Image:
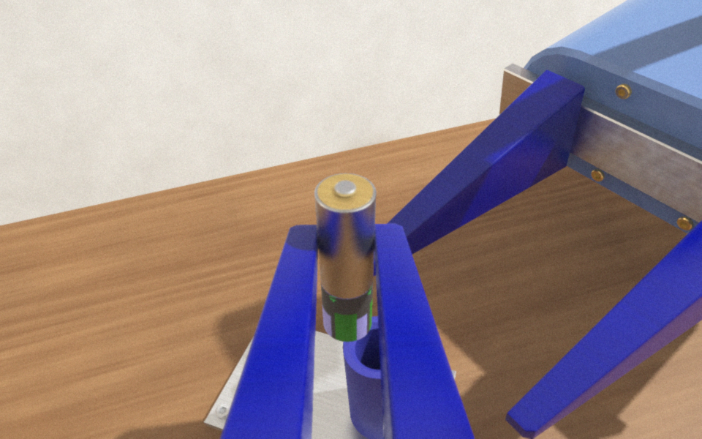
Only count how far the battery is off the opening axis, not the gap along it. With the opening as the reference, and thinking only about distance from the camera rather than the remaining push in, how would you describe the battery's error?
Further from the camera than the target
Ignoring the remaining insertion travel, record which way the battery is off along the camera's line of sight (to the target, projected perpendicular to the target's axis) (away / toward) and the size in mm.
Away, 1.1 mm
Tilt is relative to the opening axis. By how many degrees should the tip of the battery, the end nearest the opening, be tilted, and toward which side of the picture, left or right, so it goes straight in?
2.5° to the right
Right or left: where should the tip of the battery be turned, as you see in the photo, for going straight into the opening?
right
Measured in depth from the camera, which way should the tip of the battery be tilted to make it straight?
Away from the camera
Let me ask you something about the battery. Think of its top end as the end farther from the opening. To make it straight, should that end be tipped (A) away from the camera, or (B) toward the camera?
B
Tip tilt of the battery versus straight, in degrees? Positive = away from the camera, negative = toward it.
-1.7°
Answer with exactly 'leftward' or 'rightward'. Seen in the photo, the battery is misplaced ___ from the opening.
leftward
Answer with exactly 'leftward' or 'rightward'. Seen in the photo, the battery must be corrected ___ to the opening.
rightward
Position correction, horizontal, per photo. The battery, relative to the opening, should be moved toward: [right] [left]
Right
